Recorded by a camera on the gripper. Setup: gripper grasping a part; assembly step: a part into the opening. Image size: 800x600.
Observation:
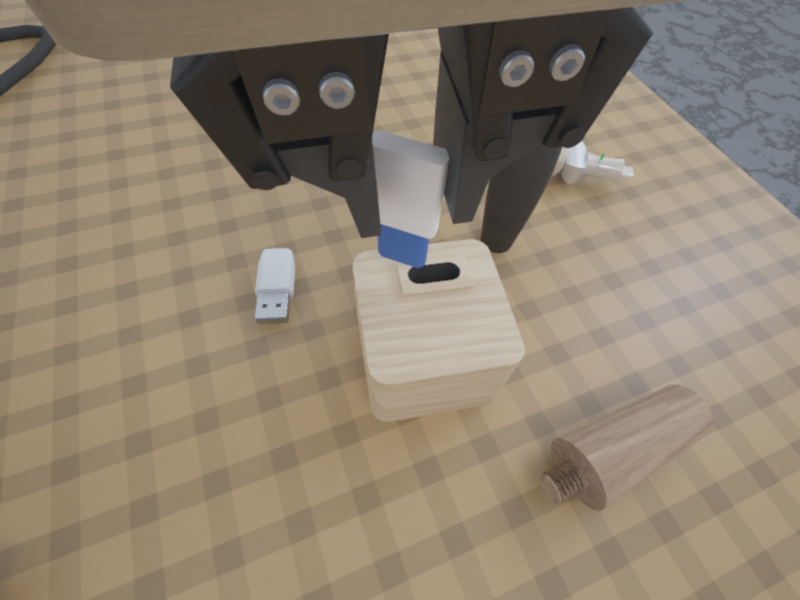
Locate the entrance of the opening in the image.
(434, 272)
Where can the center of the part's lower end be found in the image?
(401, 256)
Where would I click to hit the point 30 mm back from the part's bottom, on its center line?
(407, 179)
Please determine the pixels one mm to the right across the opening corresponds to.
3.1
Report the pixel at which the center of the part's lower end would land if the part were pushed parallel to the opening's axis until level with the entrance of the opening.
(400, 273)
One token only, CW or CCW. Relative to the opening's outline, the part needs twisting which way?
CCW
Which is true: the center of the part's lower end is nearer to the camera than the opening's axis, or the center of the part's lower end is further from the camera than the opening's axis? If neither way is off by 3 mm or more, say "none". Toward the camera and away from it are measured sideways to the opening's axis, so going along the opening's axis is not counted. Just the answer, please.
none
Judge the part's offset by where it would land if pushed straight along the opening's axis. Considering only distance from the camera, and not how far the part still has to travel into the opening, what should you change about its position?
Move it farther from the camera
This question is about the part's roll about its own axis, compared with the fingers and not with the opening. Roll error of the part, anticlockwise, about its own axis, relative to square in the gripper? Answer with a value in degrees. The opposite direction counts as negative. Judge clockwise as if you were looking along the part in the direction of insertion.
-31
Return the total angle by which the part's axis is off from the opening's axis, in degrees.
0°
